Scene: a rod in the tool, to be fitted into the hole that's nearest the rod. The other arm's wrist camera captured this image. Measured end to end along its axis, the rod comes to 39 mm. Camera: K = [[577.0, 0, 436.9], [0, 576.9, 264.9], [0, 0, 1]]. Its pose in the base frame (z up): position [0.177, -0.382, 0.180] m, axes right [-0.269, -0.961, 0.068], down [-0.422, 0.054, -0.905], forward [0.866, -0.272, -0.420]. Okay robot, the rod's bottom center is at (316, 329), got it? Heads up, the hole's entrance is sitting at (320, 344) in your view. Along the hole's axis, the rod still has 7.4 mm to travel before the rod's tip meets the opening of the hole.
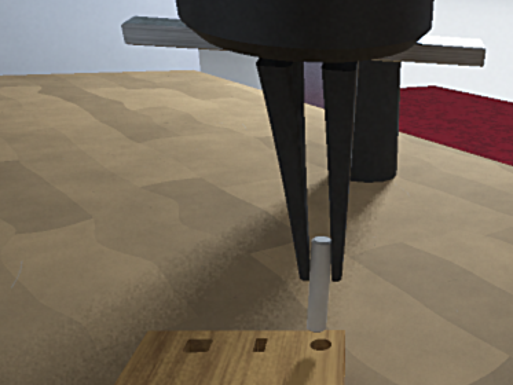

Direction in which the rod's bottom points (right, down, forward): [-0.13, 0.92, 0.38]
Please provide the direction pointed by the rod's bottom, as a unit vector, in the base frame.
[-0.03, 0.08, -1.00]
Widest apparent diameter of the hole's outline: 22 px
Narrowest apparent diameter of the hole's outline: 12 px
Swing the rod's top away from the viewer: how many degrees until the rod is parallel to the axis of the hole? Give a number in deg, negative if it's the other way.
-1.9
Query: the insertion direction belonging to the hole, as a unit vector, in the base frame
[0.00, 0.00, -1.00]
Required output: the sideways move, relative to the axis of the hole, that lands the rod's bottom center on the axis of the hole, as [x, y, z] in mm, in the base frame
[-0.3, -1.5, 0.0]
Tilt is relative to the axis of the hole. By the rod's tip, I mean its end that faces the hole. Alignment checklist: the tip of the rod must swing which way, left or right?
right
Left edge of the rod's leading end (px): (308, 328)
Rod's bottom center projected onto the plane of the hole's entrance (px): (316, 344)
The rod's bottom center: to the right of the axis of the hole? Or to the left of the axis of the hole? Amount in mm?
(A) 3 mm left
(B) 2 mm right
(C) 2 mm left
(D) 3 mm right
C
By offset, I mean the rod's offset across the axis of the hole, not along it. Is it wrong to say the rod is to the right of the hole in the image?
Yes
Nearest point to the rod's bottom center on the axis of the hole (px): (320, 329)
